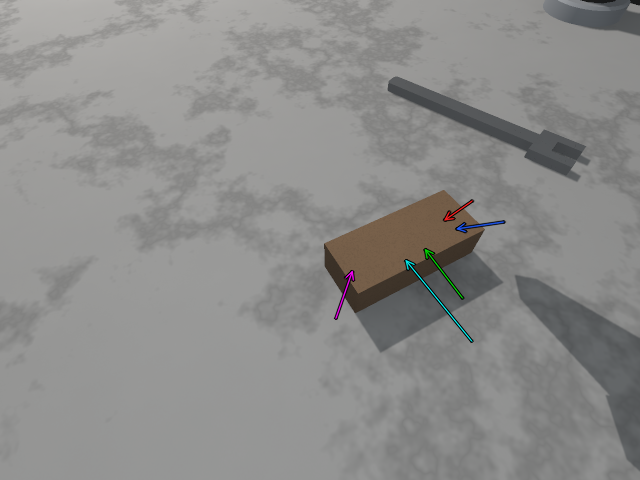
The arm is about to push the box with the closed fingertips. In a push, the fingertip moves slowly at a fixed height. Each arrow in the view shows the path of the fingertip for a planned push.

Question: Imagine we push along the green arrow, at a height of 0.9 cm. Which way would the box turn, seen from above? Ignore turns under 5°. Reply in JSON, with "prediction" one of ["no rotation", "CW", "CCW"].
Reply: {"prediction": "CCW"}
